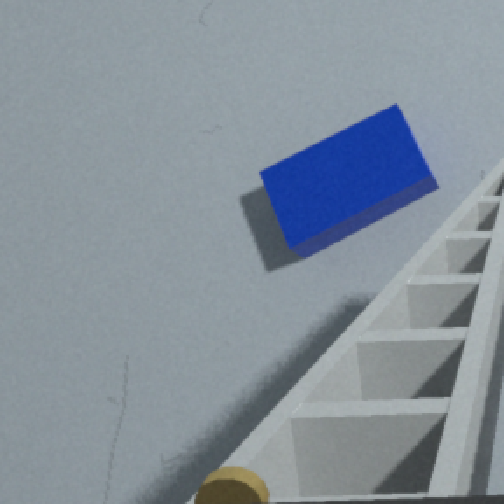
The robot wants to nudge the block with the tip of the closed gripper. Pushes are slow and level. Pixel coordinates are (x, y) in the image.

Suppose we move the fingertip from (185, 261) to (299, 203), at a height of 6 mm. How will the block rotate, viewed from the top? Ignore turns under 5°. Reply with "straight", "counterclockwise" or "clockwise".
straight

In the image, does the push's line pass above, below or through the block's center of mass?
Through it

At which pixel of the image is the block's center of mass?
(351, 180)

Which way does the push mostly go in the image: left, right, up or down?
right
